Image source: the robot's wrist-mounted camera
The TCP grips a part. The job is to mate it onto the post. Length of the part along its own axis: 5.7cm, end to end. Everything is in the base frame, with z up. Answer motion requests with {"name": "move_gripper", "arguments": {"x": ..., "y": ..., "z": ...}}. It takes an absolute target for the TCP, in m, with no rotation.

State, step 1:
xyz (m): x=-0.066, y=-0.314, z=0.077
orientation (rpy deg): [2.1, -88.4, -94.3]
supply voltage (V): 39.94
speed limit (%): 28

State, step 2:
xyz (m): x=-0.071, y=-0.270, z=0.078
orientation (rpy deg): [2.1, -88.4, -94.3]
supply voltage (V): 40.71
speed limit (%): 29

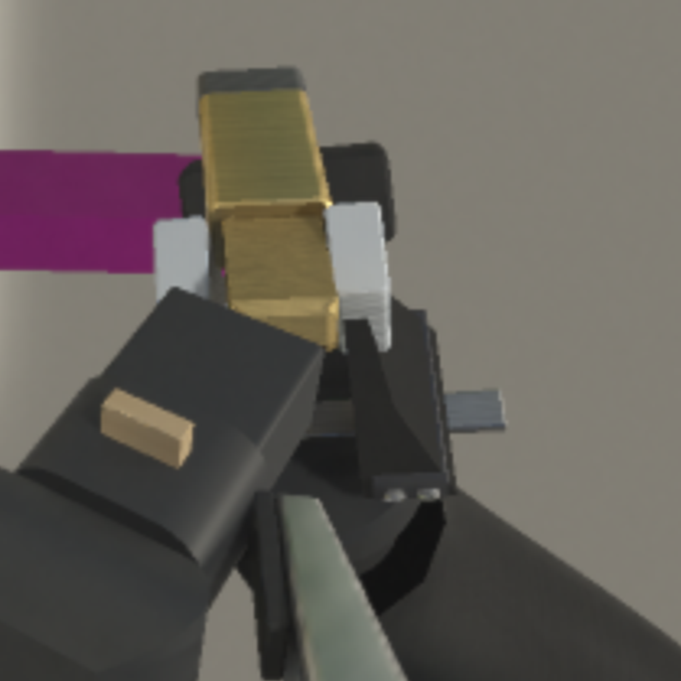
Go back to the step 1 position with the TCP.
{"name": "move_gripper", "arguments": {"x": -0.066, "y": -0.314, "z": 0.077}}
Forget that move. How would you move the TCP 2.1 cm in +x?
{"name": "move_gripper", "arguments": {"x": -0.050, "y": -0.270, "z": 0.078}}
